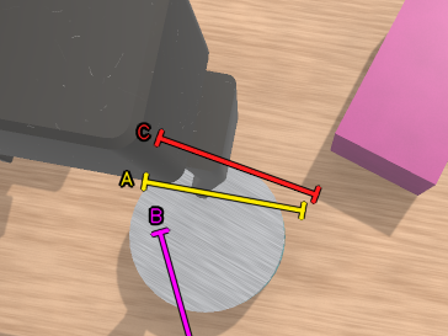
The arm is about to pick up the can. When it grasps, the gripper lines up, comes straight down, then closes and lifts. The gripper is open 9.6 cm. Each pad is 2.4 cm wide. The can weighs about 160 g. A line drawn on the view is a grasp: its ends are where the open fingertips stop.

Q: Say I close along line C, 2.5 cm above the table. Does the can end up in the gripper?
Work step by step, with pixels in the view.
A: Open fingertips: (159, 138) and (316, 194)
Way in: clear.
The fingers overlap it by 1.0 cm from their tips.
They meet a corner or a slope.
That's too steep for friction to hold.
Answer: No
